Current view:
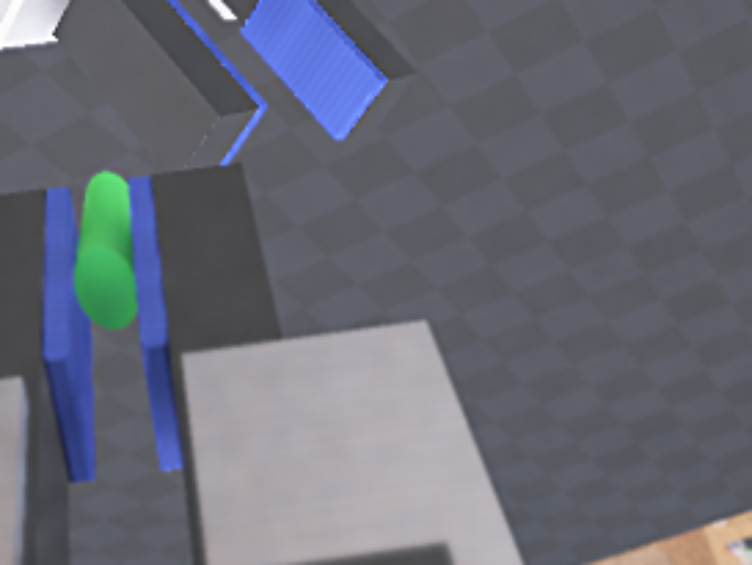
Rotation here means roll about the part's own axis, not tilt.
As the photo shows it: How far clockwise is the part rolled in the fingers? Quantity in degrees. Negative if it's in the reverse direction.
-11.2

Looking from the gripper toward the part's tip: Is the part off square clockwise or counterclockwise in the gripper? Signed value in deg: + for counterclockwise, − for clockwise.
+11.2
